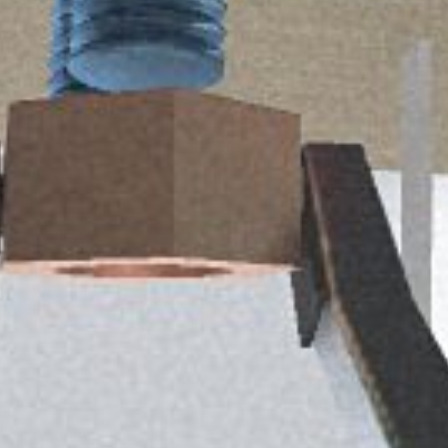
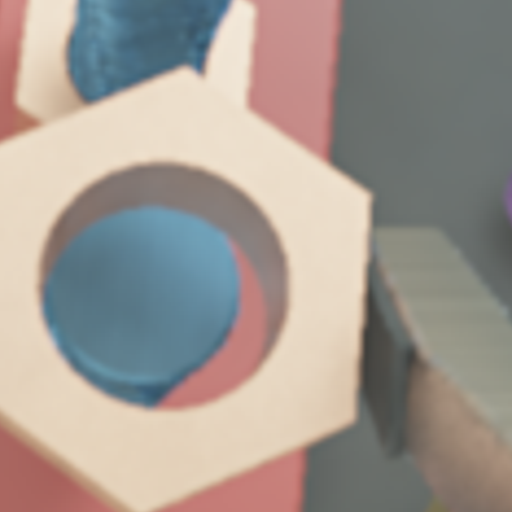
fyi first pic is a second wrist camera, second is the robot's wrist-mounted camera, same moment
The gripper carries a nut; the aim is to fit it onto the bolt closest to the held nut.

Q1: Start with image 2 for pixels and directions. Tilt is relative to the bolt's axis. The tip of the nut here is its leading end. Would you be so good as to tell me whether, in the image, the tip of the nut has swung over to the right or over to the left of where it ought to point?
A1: It has swung 2° over to the right.
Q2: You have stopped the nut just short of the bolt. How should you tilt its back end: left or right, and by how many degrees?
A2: Right, 2°
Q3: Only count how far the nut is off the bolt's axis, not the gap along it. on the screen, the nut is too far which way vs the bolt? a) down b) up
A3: a
